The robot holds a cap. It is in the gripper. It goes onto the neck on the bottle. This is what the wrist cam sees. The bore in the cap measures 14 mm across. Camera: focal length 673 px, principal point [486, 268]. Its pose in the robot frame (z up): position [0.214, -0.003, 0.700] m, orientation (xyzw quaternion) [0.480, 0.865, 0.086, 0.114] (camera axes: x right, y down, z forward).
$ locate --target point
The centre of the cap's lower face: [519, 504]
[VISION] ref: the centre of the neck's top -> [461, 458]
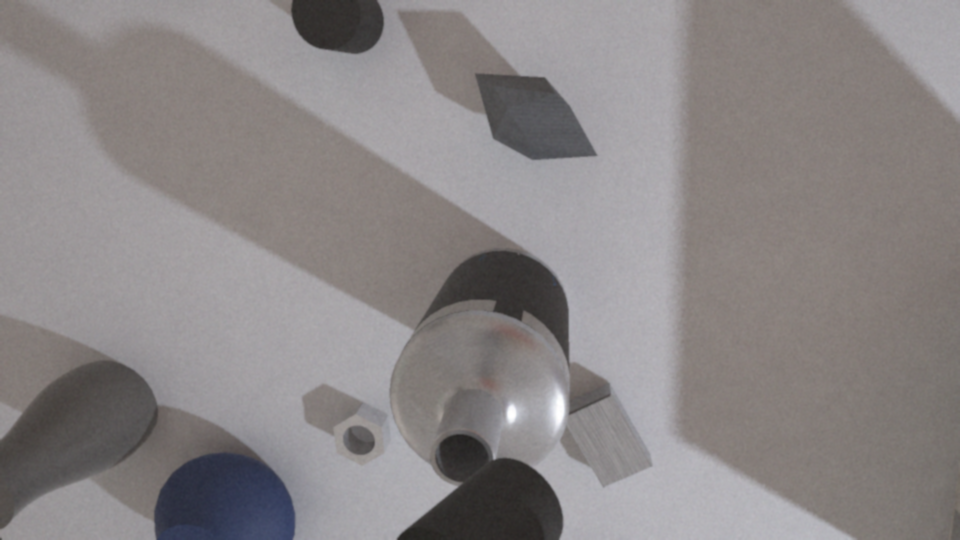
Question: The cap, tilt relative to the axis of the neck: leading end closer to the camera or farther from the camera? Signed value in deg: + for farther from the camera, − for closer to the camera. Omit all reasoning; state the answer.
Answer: -6

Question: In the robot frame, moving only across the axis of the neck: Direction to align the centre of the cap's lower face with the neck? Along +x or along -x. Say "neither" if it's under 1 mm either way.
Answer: +x

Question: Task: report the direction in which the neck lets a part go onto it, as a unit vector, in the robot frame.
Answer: [0.00, 0.00, -1.00]

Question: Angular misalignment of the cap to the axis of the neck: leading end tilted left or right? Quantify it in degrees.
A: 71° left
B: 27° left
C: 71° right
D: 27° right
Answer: D

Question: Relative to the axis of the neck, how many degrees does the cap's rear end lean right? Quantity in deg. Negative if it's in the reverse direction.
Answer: -27

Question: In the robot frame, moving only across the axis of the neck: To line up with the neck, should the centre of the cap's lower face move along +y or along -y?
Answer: -y

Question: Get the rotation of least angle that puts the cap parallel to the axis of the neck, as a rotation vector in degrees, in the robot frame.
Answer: [-23, -15, 0]

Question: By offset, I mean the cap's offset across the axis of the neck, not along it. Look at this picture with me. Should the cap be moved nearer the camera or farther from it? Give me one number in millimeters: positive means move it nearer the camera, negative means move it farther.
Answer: +1.9 mm

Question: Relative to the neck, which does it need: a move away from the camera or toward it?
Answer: toward

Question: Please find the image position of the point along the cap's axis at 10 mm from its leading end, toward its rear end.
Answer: [487, 535]

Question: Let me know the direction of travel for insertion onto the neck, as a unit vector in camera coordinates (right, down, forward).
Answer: [0.11, -0.26, 0.96]

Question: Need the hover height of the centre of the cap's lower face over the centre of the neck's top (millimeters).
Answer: 7.5

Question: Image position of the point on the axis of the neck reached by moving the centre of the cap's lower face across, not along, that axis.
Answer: [455, 481]

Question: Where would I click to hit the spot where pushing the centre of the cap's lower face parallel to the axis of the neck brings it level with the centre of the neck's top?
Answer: [521, 480]
